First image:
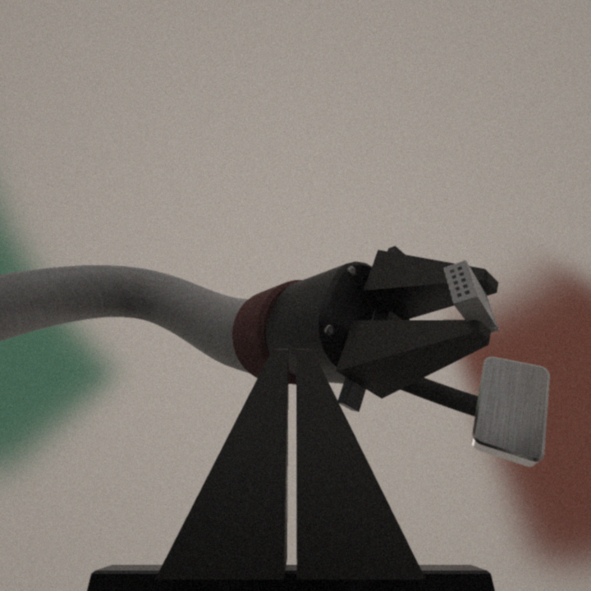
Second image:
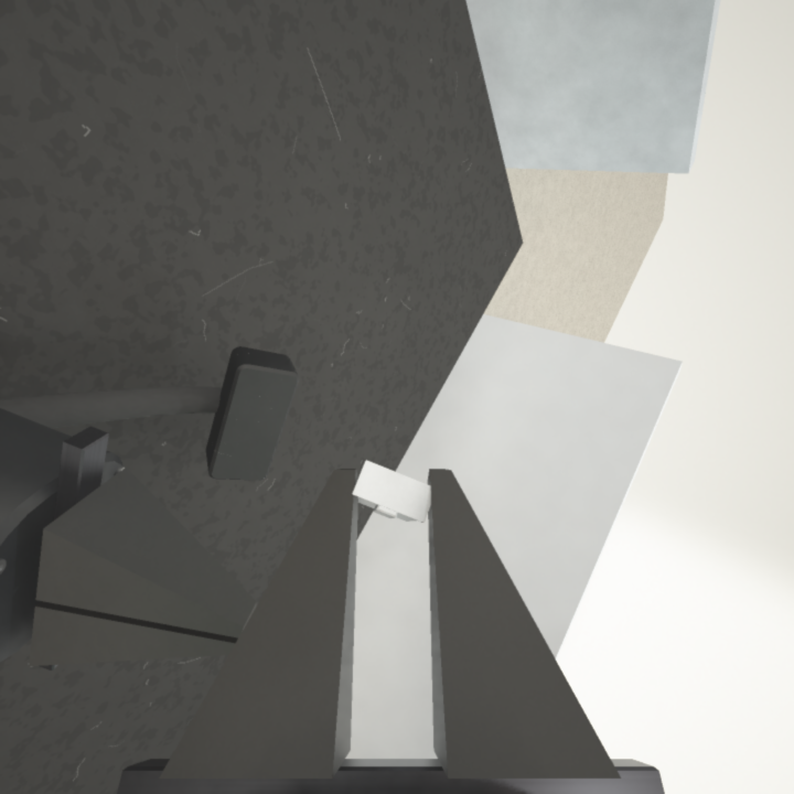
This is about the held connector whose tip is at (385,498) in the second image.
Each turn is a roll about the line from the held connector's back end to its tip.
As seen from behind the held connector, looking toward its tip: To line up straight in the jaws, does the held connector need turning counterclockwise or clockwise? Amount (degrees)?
21 deg counterclockwise

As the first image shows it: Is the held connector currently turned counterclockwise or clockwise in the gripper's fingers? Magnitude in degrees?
21 deg counterclockwise

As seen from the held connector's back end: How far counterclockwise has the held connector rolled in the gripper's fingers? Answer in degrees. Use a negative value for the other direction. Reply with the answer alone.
-21

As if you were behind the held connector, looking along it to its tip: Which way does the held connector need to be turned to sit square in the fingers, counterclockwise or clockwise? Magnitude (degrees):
21 deg counterclockwise
